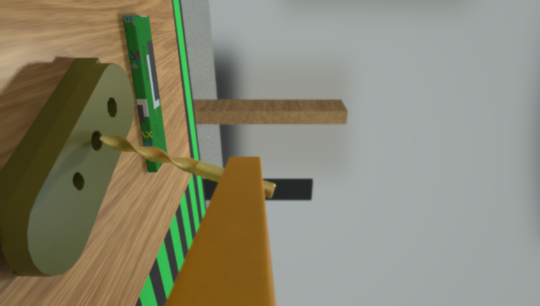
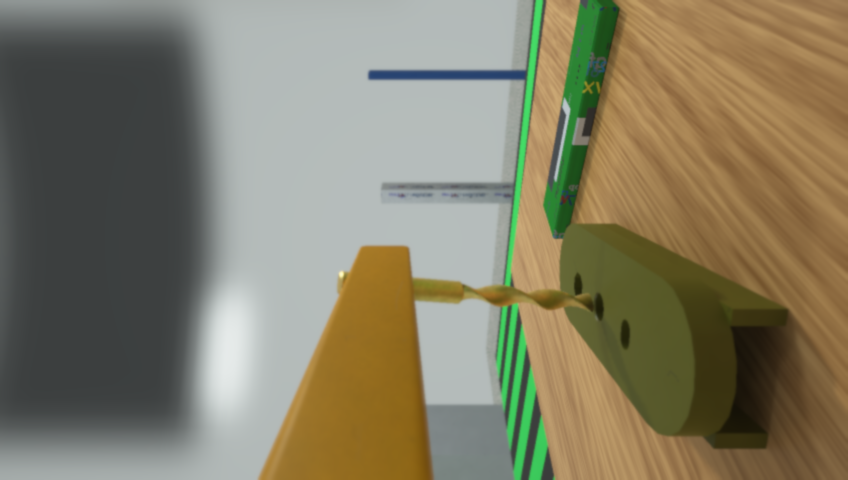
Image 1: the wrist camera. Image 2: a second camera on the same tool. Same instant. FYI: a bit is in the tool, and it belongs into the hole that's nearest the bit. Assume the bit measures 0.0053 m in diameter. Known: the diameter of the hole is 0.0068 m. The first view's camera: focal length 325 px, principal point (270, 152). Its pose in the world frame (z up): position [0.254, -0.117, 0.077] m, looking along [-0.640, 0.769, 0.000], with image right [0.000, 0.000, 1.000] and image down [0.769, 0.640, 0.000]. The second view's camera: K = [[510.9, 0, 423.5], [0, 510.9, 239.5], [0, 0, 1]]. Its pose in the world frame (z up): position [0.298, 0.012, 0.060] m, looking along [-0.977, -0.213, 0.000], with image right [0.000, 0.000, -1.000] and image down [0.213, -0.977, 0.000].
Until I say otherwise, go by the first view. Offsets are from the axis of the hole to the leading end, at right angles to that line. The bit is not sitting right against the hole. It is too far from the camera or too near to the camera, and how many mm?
Too far from the camera, by 1.6 mm.
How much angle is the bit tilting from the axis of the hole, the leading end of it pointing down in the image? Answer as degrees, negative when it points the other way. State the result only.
-17
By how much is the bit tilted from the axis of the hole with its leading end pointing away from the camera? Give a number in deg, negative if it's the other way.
3
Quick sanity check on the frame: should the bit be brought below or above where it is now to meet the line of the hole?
Below
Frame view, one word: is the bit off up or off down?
up
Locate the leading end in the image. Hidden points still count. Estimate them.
(104, 138)
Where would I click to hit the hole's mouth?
(97, 140)
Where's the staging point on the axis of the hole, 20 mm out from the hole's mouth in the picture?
(153, 140)
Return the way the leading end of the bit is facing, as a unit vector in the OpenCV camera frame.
[-0.96, -0.29, 0.04]
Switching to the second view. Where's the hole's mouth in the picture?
(598, 307)
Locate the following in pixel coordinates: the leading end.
(589, 302)
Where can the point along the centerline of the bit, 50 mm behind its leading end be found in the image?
(398, 287)
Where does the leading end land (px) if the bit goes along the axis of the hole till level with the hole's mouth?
(596, 302)
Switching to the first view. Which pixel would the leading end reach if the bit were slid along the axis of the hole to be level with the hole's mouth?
(99, 138)
